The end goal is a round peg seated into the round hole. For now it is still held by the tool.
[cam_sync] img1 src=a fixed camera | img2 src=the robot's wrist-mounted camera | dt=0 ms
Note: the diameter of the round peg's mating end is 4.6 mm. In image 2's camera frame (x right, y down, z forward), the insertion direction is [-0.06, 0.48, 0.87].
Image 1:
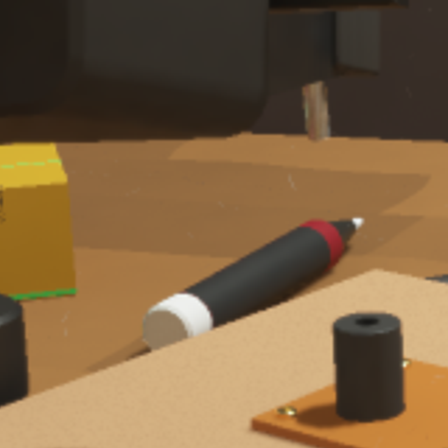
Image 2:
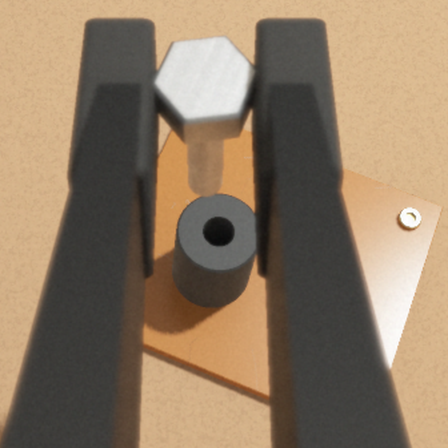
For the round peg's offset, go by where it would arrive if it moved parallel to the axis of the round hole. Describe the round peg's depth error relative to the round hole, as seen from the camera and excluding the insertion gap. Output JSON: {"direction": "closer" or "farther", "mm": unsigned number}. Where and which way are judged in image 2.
{"direction": "closer", "mm": 10}
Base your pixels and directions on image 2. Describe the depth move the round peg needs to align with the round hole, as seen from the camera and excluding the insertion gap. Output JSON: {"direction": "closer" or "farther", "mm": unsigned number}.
{"direction": "farther", "mm": 10}
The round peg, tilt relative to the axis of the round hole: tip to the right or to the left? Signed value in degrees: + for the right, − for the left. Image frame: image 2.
3.6
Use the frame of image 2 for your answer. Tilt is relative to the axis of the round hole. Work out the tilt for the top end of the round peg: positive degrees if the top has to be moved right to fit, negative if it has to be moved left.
+3.6°
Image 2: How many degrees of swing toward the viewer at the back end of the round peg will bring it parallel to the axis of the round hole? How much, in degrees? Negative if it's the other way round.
-0.7
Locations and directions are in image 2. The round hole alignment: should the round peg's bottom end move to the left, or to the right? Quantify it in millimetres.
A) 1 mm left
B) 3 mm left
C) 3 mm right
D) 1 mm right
C
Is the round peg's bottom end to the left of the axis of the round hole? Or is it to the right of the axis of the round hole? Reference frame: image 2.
Left
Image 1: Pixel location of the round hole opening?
(366, 321)
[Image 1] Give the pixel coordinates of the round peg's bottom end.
(319, 139)
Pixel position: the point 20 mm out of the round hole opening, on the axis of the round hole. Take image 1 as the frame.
(362, 230)
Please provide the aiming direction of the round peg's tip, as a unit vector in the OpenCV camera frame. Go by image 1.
[0.09, 0.97, 0.21]
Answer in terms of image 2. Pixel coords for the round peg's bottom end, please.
(205, 182)
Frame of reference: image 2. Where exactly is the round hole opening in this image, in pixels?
(218, 231)
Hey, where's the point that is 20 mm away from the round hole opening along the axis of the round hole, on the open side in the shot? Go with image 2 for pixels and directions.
(228, 184)
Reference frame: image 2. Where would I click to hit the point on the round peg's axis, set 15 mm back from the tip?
(205, 132)
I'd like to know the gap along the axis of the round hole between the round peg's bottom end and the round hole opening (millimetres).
42
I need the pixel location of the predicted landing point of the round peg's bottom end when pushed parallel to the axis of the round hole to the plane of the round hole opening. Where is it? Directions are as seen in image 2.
(189, 283)
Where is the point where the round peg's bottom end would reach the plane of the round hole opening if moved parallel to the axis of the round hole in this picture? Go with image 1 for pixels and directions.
(329, 334)
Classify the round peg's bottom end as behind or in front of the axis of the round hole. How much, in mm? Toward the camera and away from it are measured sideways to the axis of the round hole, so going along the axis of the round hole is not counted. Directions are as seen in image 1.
7 mm in front
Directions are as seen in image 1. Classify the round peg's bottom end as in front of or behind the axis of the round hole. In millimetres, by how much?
7 mm in front
